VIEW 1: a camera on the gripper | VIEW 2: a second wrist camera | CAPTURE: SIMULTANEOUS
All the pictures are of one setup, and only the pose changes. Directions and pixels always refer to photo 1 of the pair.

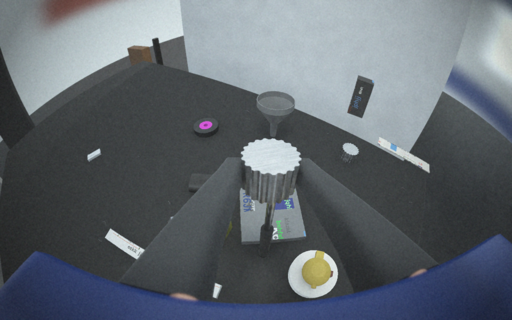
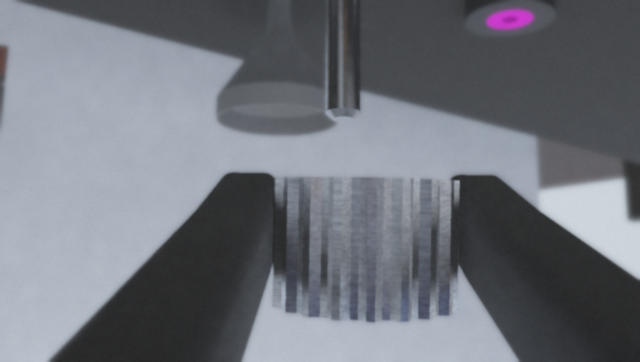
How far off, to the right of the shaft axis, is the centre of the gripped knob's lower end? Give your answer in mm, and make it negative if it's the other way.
-3

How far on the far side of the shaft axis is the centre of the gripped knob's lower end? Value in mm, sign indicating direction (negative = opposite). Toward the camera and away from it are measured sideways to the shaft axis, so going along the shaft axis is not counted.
-3
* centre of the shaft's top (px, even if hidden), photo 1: [273, 191]

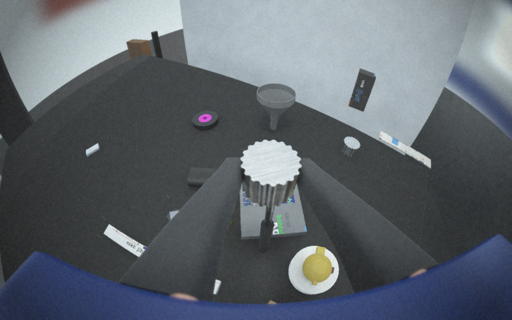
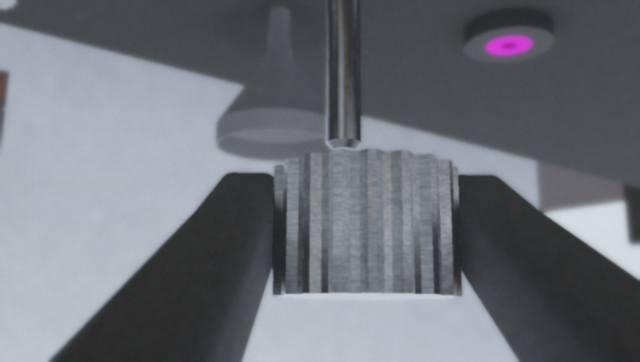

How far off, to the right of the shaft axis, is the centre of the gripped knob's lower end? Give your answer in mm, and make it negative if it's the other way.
-3

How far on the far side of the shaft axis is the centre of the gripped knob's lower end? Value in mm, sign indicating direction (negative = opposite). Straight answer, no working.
-2
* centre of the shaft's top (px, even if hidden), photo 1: [273, 186]

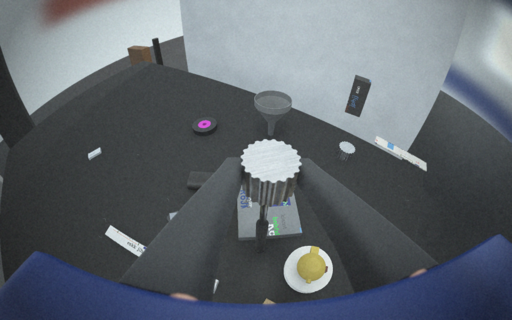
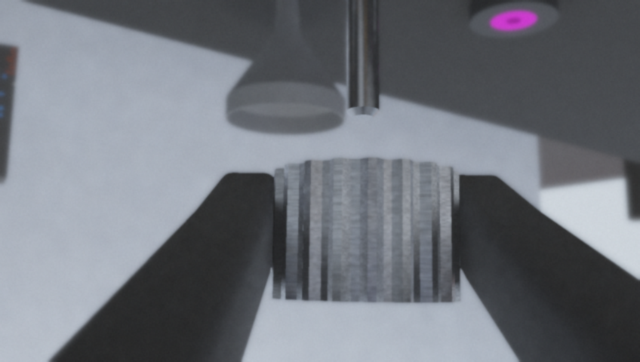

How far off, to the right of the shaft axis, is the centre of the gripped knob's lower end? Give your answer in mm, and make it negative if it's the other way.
1

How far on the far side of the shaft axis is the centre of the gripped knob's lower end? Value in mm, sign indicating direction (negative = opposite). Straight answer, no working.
-7
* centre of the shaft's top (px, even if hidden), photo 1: [266, 185]

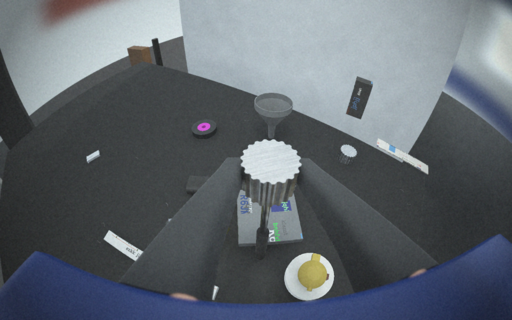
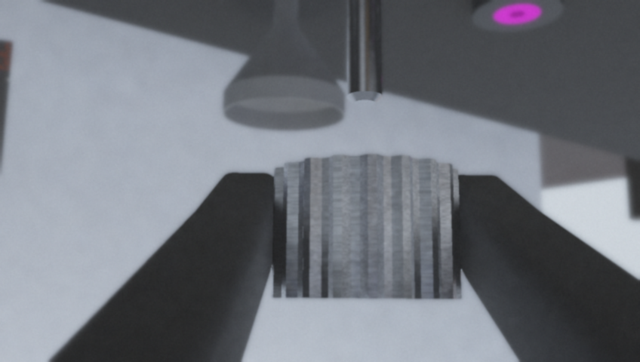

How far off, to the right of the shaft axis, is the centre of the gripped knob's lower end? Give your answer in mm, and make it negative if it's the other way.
0

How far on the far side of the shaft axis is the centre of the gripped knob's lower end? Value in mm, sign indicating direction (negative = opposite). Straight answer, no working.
0
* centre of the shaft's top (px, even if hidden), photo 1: [267, 195]

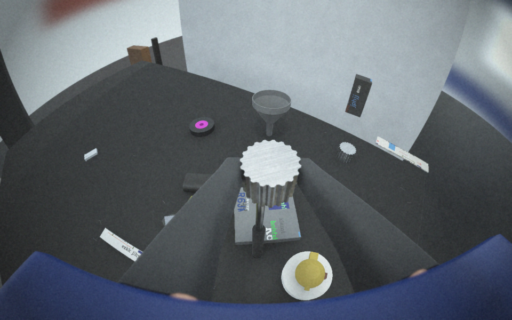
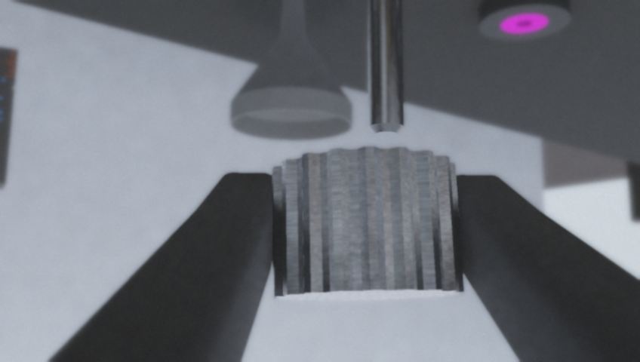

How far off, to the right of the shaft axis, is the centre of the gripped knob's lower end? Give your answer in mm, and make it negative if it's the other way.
4
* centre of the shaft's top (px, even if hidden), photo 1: [261, 190]
